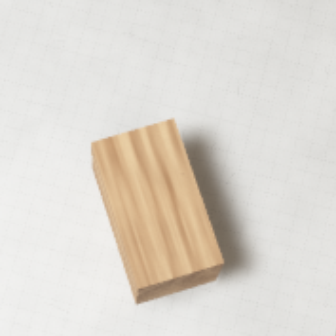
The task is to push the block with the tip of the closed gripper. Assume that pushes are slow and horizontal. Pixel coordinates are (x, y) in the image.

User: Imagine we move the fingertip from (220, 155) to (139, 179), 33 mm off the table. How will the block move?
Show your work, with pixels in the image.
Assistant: In the image, it goes mostly left.
The center of mass is at (154, 213). Projected to the push's height, it's at (155, 207).
The push's line passes above the center of mass.
Pushing left, above the center of mass, turns it counterclockwise.
Answer: It slides, and turns counterclockwise by about 35° (seen from above).
